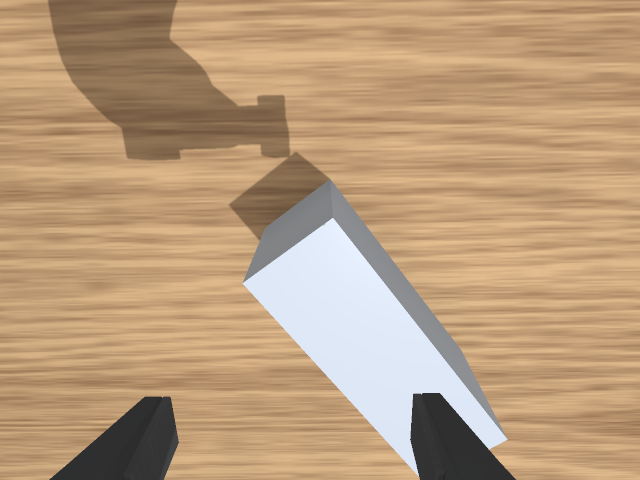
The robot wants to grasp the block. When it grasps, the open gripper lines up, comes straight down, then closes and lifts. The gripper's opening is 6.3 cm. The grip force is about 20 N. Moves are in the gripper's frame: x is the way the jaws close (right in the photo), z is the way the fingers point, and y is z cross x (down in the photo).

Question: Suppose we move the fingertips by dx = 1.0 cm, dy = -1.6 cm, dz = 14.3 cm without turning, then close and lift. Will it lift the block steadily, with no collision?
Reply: No.

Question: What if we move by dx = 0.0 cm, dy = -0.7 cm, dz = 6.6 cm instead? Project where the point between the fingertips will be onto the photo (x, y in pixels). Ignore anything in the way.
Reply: (303, 285)

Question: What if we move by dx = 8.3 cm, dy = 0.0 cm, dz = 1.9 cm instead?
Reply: (569, 369)

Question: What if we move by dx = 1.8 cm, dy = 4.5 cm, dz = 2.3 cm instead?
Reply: (352, 469)

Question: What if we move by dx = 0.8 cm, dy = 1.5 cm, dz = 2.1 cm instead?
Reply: (324, 407)
